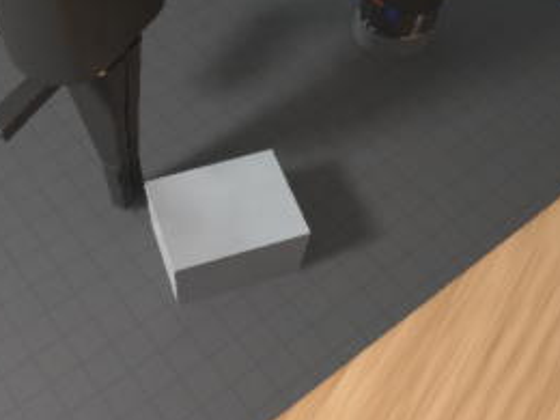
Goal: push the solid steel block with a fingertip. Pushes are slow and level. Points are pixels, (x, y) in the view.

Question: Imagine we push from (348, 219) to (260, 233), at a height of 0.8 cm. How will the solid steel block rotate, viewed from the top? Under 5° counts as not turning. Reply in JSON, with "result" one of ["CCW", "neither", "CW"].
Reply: {"result": "neither"}
